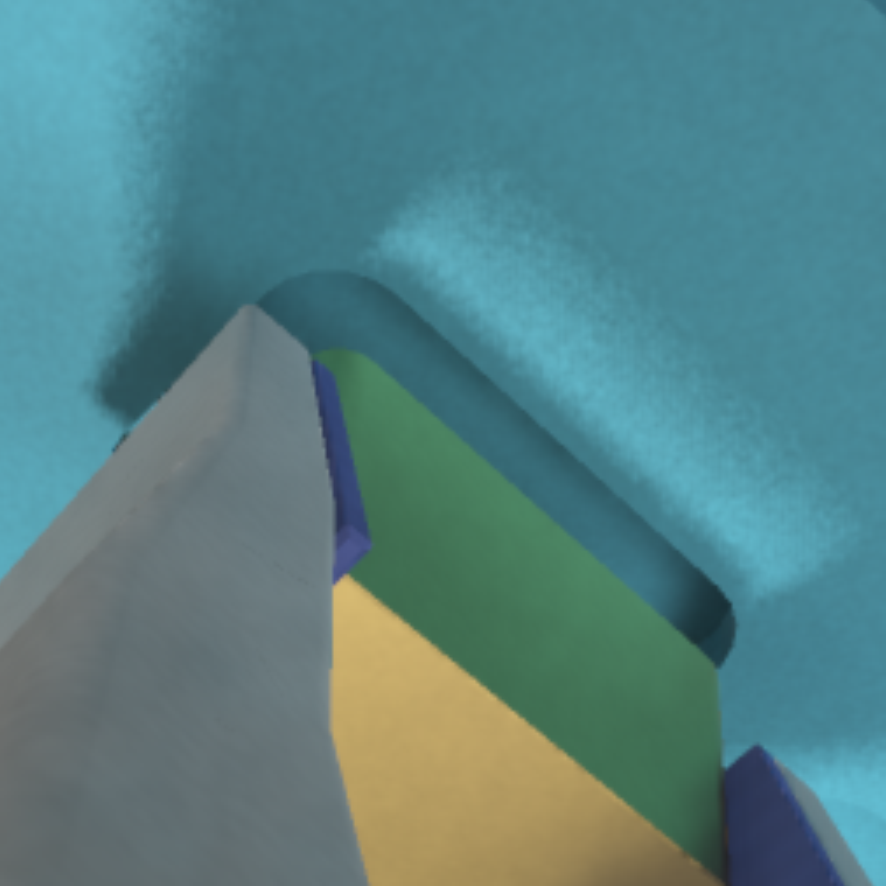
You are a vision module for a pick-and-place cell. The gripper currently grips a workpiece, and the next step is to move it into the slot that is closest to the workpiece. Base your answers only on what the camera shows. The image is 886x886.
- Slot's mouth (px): [420, 559]
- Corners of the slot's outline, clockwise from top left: [73, 482], [327, 231], [773, 636], [492, 812]
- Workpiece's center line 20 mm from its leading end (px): [405, 813]
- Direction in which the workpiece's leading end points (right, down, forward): [0.18, -0.68, 0.71]
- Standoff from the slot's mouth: 7 mm
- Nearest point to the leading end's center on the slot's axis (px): [411, 625]
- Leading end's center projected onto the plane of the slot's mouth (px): [441, 536]
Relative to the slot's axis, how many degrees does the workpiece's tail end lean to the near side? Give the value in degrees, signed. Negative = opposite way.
0
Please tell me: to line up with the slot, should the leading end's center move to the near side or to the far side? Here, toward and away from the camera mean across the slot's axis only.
Far side
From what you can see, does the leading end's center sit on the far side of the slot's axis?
No
